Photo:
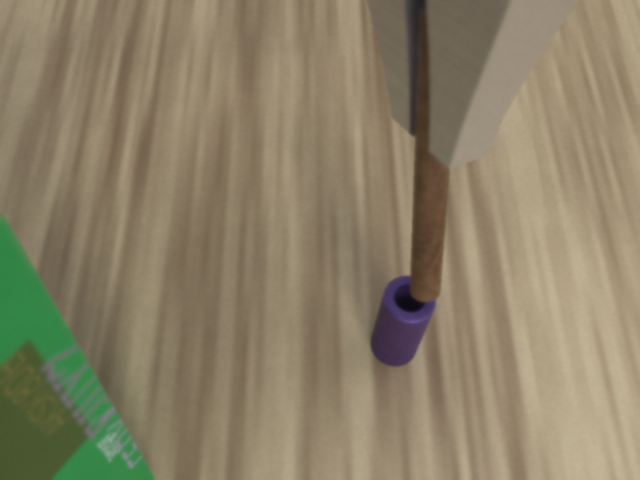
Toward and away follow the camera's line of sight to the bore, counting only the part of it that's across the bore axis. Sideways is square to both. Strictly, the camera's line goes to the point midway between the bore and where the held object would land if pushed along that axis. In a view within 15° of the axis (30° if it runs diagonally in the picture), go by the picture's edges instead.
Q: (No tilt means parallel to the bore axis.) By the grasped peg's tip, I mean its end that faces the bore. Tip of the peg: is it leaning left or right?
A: Right.

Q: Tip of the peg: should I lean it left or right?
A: Left.

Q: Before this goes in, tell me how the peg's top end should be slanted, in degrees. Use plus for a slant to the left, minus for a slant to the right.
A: -12°

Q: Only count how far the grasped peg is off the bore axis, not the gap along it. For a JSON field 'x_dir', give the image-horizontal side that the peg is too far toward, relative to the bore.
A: right

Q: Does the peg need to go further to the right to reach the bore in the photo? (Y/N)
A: N

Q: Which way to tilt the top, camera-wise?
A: Toward the camera.

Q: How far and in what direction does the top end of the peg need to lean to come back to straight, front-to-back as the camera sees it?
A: 14° toward the camera

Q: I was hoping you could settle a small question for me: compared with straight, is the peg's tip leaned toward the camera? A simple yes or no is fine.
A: Yes
